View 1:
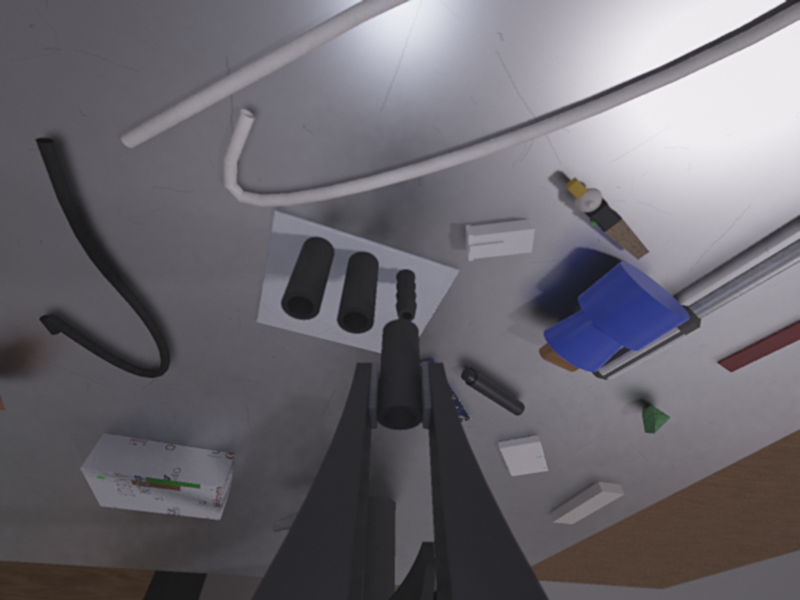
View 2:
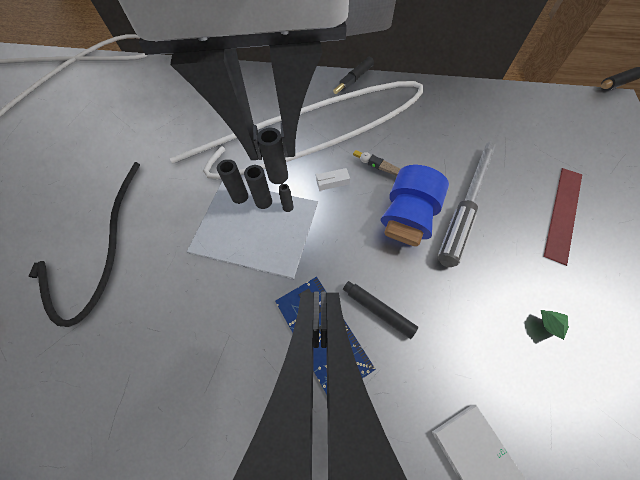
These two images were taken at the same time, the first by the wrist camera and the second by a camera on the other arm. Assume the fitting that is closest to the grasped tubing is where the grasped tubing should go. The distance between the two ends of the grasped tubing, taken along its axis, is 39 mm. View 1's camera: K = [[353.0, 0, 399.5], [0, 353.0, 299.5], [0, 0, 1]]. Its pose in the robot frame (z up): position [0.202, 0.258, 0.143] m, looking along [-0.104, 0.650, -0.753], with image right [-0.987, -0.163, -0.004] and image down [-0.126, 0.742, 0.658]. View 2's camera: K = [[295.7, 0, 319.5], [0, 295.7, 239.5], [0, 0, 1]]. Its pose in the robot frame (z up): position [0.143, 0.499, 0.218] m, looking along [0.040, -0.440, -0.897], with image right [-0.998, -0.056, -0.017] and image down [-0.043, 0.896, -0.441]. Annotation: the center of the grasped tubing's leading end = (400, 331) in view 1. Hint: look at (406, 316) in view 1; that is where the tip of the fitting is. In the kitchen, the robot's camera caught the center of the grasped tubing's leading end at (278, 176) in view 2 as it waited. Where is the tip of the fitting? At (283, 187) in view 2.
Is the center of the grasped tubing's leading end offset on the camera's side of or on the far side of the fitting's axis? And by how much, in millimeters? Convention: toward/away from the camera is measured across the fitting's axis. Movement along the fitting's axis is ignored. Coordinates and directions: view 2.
far side, 2.2 mm

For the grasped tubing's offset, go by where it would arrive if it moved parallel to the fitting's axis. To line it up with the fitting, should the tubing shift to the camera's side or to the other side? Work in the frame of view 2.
the camera's side

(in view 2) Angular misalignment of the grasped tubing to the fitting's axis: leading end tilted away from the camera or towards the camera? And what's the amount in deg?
0°

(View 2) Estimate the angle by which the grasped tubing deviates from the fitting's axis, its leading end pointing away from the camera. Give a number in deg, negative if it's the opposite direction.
0
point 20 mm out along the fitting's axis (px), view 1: (406, 350)
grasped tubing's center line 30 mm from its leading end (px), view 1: (400, 393)
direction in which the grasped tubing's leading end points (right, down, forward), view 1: [0.01, -0.66, 0.75]
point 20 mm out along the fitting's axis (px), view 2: (280, 170)
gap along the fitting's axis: 11.2 mm
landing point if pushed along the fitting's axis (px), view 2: (280, 185)
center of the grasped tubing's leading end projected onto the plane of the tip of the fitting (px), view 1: (400, 312)
